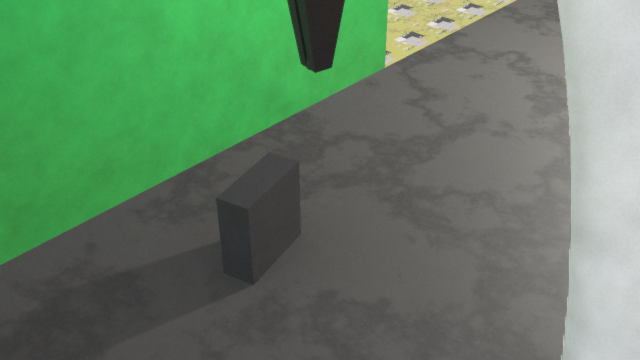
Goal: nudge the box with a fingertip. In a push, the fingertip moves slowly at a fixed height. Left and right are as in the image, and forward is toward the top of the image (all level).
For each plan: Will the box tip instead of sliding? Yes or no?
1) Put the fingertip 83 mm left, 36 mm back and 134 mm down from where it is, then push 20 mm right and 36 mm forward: No
